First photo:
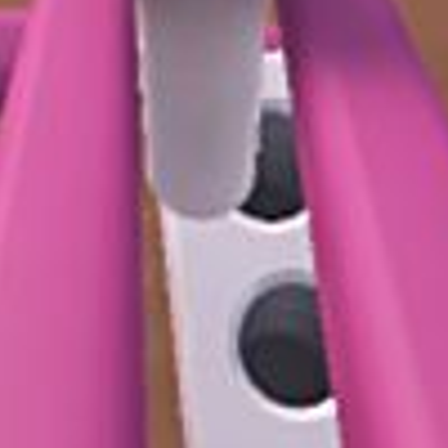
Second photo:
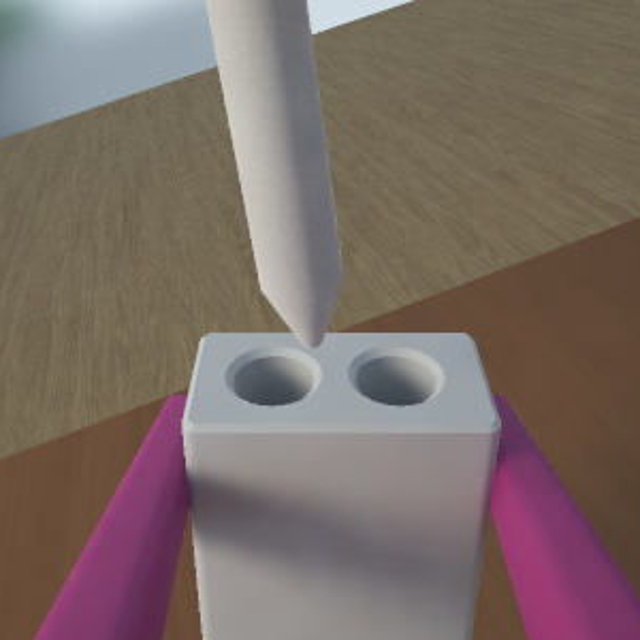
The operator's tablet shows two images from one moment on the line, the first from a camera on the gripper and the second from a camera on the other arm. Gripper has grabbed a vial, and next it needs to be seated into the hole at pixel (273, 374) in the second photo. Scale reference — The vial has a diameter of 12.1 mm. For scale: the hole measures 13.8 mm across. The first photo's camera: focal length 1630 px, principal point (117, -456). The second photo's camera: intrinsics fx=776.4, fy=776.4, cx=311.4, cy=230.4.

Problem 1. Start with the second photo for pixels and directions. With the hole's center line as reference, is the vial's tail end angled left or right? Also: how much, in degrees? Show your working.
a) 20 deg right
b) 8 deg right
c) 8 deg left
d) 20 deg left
Tip at (312, 342)
30 mm back along its center line: (281, 155)
If it were straight, that would be at (312, 153)
The difference has a component of 30.6 px left
At about 7.58 px/mm, that's 30.6 / 7.58 = 4.0 mm
Its tail end leans asin(4.0 / 30) = 8° that way, so its tip points right
Final answer: c

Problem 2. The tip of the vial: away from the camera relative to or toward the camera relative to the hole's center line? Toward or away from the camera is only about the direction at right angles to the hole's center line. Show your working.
The second photo: tip at (312, 342), hole at (273, 374)
The first photo: tip at (200, 201), hole at (270, 163)
Let g be the gap along the axis, d the offset away from the second photo's camera, and s the offset to the right in the second photo
s ≈ 6.2 mm
In the second photo it looks 4.5 mm out along the axis: 0.8 g + 0.6 d - 0.02 s = 4.5
In the first photo it looks -7.0 mm across the axis (right is positive): 0.93 d + 0.37 s = -7.0
Solving: g = 13.3 mm, d = -10.0 mm
Final answer: Toward
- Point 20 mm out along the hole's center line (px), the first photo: (278, 119)
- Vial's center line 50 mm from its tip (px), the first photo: (202, 2)
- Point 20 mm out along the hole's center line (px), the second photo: (270, 271)
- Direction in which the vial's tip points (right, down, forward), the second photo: [0.13, 0.89, 0.44]
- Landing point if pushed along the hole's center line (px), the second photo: (312, 413)
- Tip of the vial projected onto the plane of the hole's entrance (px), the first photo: (198, 226)

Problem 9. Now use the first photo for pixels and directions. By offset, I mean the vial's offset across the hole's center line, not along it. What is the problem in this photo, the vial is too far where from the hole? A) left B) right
A

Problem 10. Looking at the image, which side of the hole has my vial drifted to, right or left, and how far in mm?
Left, 9.1 mm
